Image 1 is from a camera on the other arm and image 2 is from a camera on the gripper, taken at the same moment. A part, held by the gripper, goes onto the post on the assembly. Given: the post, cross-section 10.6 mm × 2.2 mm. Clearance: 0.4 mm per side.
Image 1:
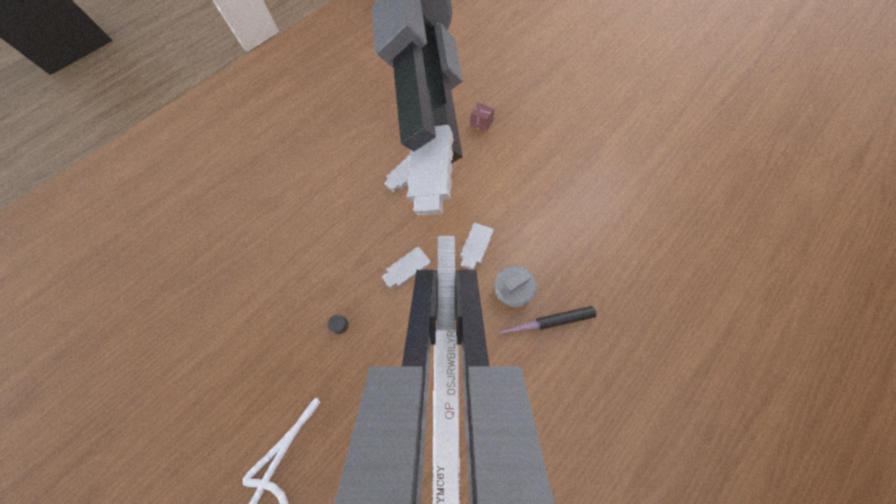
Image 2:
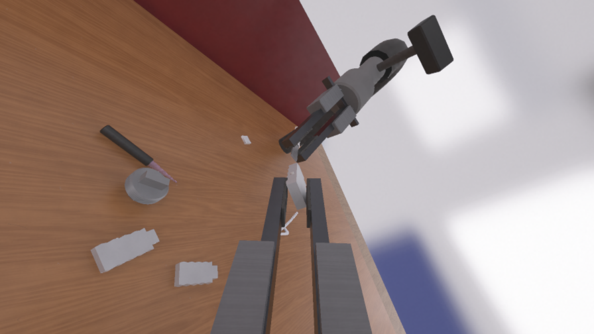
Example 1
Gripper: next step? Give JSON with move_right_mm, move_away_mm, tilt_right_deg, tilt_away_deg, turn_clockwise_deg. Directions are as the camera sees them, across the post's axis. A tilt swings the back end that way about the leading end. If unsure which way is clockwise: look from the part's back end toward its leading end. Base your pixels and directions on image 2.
{"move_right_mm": -6.2, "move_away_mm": -10.3, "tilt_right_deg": -1, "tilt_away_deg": 3, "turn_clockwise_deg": -15}

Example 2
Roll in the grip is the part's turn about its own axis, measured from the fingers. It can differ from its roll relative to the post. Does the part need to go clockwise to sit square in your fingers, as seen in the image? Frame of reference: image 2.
Yes

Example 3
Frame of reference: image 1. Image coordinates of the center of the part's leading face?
x=428, y=212

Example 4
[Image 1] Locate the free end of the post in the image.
x=446, y=236

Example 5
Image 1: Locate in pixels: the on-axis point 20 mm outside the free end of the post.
x=446, y=206

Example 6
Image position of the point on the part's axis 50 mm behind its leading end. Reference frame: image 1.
x=431, y=142

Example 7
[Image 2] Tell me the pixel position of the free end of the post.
x=293, y=157

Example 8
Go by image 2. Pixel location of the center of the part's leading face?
x=297, y=172

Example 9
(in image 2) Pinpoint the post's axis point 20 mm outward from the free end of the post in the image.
x=292, y=164

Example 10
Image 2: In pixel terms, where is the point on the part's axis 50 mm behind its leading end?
x=296, y=191

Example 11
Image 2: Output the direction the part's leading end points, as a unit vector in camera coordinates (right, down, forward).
[0.02, -0.32, 0.95]

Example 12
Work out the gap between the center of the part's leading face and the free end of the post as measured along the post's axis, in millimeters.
17.0 mm

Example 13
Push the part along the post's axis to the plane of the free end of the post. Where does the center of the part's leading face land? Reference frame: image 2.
x=298, y=166

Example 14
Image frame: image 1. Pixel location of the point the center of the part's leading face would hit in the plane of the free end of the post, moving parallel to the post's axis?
x=427, y=237
